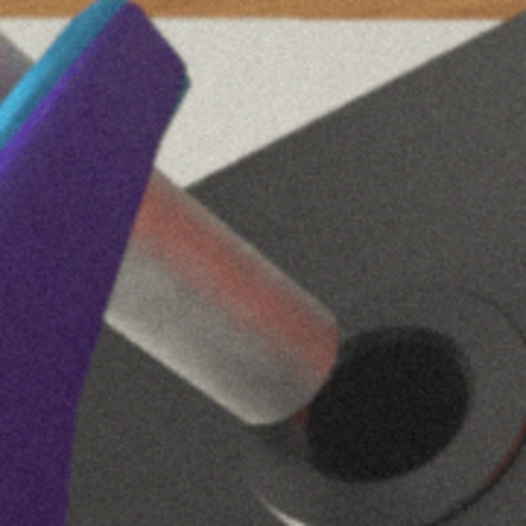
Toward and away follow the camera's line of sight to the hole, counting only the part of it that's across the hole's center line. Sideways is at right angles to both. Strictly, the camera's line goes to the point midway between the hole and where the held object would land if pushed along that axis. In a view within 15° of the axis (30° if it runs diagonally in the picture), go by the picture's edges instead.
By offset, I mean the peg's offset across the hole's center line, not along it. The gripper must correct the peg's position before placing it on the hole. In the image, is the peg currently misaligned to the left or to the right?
To the left

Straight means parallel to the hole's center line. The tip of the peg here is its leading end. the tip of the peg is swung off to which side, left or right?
right

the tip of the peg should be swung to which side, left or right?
left

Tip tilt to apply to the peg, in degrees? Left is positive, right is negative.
+18°

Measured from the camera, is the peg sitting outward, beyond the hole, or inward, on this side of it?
Outward
